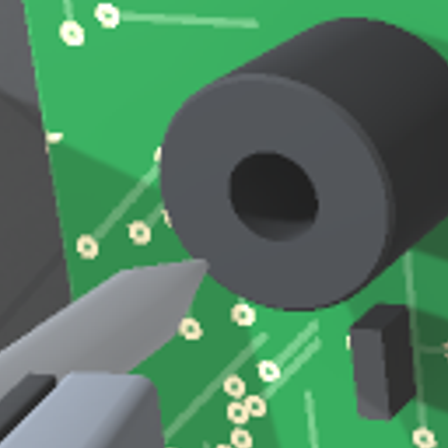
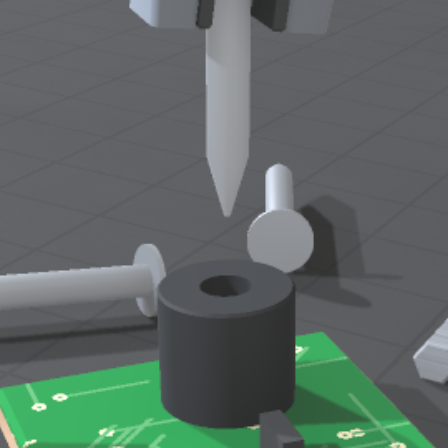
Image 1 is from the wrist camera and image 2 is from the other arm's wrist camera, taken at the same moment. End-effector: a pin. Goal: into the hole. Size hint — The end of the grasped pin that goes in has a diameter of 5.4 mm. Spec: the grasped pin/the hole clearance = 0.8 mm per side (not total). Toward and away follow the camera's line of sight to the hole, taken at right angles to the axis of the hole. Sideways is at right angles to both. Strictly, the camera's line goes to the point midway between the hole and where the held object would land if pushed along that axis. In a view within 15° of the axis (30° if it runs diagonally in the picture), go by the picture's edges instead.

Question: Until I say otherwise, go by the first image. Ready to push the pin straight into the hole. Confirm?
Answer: No. Shift the pin 1 mm toward the top of the picture and 1 mm toward the viewer. Then slide it straight in.
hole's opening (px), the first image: (273, 197)
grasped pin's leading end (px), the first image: (202, 264)
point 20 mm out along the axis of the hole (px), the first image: (123, 302)
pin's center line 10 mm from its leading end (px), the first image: (126, 319)
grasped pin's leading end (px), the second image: (227, 215)
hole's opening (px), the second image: (225, 285)
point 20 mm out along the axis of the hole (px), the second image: (223, 139)
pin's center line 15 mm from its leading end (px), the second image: (227, 99)
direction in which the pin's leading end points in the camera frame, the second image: [0.03, 0.88, 0.47]
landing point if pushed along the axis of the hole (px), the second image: (228, 289)
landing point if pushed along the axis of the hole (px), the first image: (274, 213)

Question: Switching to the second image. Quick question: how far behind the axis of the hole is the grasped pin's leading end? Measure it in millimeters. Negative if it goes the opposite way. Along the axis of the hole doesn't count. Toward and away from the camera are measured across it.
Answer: -1

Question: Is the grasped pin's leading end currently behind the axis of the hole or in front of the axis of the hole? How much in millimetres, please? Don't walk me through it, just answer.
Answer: 1 mm in front
